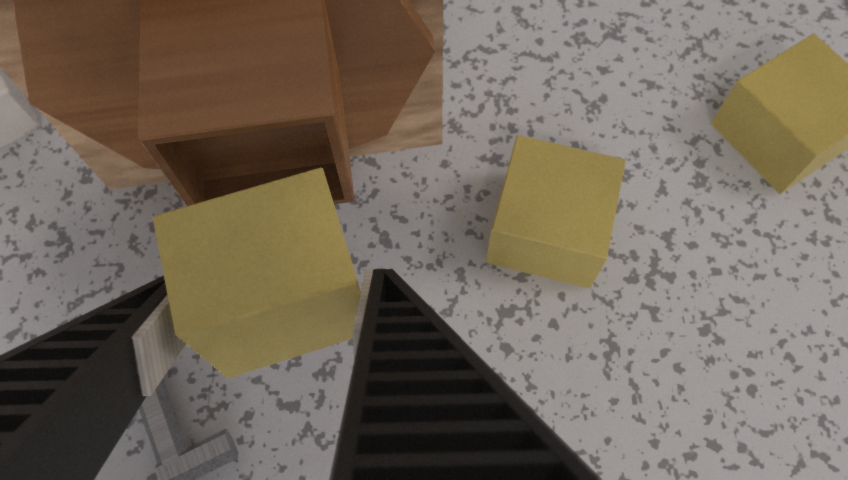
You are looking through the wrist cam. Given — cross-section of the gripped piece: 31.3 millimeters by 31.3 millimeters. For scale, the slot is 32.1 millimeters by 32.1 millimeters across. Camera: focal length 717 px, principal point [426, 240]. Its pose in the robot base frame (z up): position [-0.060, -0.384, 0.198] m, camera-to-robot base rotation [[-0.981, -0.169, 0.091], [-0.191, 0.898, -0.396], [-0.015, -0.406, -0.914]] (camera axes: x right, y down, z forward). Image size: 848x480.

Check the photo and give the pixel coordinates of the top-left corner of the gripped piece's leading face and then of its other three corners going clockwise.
[155, 215], [320, 167], [340, 234], [205, 275]

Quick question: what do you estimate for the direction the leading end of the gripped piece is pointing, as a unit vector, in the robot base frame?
[0.49, -0.87, 0.01]

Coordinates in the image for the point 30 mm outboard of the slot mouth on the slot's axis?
[267, 309]

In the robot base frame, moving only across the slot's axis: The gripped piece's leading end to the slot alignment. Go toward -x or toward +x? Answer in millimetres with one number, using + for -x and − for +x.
0.6

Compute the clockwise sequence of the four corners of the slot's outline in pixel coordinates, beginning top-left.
[154, 144], [324, 121], [344, 199], [205, 218]

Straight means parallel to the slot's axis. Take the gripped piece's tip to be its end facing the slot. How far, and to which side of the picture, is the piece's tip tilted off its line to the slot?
10° to the left

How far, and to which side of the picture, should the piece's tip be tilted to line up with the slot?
10° to the right

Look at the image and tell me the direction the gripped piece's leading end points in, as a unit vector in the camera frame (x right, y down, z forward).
[-0.31, -0.87, 0.38]

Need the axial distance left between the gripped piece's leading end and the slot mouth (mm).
12.6

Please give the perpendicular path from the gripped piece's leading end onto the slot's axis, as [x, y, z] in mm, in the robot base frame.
[-0.6, -0.2, -1.4]

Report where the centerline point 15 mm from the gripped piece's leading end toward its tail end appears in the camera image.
[275, 293]

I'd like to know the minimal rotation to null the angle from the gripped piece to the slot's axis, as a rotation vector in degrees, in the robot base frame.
[0, 0, -10]

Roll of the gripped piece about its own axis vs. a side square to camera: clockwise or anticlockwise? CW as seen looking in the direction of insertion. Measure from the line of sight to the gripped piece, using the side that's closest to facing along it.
anticlockwise

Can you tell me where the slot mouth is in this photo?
[259, 174]

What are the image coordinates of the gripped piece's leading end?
[258, 226]

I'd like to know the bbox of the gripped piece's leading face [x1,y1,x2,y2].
[155, 167, 340, 275]

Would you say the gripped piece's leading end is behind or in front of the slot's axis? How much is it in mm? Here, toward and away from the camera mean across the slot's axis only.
1.2 mm in front

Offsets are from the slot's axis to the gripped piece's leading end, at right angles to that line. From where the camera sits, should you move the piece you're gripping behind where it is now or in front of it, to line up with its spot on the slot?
Behind

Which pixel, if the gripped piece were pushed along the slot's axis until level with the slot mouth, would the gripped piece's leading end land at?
[254, 171]

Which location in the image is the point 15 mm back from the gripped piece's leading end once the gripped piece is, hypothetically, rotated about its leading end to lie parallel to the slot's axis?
[262, 296]
